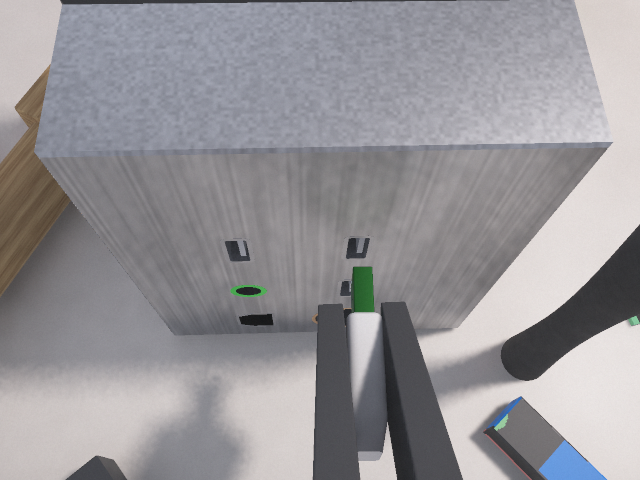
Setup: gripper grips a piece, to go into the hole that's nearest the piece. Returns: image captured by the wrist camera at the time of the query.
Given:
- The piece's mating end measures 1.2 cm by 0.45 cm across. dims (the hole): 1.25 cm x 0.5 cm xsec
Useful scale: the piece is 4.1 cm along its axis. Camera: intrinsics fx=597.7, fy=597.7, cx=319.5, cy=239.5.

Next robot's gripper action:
Swing the piece's rear end 6° further from the camera, pivoting on its tip. Shift the piece 0.8 mm nearer to the camera. Then push it straight in.
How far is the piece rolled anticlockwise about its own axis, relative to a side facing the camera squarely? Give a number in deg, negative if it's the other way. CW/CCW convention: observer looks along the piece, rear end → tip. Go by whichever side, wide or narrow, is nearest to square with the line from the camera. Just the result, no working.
-4
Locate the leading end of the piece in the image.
[361, 277]
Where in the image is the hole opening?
[357, 248]
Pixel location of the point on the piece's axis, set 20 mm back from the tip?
[364, 358]
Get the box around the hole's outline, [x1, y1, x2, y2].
[345, 237, 370, 258]
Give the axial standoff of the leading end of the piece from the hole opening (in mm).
7.2
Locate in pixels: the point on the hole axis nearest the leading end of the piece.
[359, 276]
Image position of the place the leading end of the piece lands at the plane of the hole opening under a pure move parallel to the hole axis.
[359, 249]
